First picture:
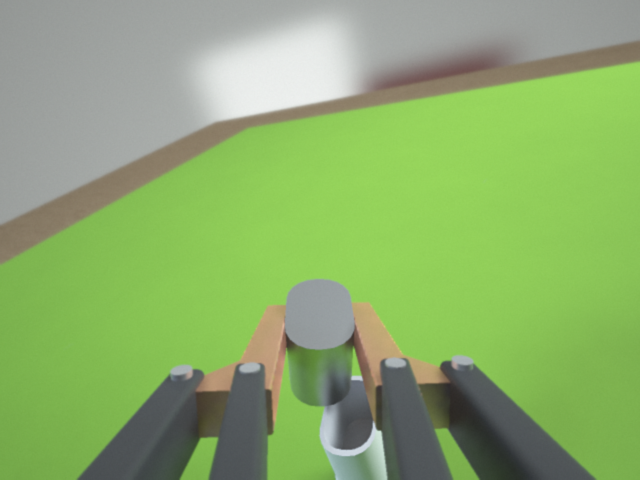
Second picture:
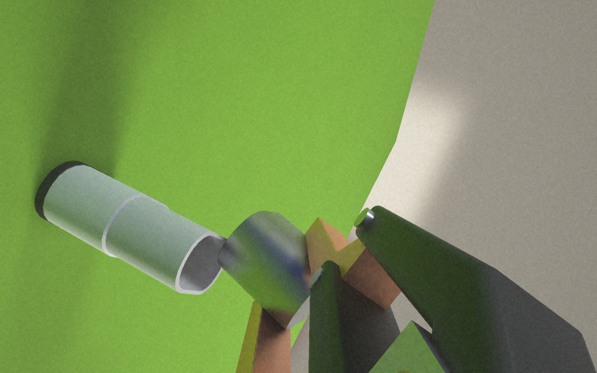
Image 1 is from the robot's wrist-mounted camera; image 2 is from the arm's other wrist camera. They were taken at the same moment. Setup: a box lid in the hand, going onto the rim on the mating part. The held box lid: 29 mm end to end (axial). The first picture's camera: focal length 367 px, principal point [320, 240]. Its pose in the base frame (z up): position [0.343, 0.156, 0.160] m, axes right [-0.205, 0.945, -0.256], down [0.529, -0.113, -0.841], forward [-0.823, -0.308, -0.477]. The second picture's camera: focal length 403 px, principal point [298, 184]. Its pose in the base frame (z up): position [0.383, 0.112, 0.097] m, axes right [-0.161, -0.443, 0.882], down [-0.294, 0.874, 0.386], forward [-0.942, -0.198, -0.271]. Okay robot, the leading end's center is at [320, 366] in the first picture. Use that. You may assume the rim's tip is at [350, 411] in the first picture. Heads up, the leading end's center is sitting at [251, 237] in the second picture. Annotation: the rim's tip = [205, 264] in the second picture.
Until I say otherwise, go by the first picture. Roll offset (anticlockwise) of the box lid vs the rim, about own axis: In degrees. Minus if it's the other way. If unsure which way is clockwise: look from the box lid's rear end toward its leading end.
14
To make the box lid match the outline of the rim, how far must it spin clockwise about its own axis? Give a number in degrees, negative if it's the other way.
14
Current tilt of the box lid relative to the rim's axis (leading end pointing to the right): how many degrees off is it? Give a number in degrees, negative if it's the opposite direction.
-13
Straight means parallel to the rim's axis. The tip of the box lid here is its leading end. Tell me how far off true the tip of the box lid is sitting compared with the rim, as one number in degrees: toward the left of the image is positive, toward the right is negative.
13°
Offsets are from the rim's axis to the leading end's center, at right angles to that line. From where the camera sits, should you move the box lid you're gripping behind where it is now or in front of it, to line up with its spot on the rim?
In front
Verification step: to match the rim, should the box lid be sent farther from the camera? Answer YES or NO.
NO
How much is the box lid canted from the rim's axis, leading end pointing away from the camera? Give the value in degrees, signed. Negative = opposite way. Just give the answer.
7
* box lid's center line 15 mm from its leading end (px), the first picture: [319, 339]
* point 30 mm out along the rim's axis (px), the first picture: [327, 349]
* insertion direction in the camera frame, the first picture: [0.26, 0.84, 0.48]
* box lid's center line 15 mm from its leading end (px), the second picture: [284, 267]
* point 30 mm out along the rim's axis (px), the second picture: [296, 313]
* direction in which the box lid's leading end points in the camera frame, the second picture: [-0.74, -0.59, 0.32]
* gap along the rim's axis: 3 mm
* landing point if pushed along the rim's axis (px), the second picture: [242, 233]
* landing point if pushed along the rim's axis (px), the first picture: [322, 372]
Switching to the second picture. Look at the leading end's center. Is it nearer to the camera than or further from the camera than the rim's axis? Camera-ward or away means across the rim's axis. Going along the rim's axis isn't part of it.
further
